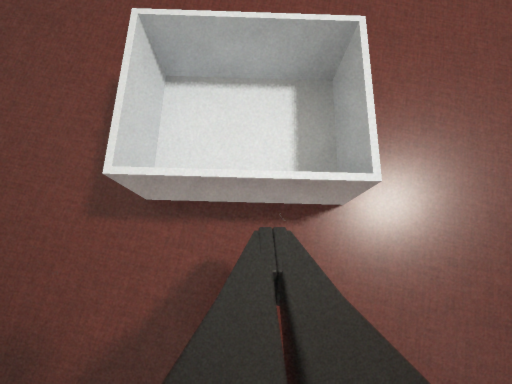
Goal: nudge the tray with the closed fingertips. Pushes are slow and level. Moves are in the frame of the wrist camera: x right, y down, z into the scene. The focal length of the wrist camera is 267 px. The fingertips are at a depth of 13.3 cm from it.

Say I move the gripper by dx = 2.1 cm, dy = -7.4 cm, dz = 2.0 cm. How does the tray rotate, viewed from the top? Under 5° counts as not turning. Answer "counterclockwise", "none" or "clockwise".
counterclockwise
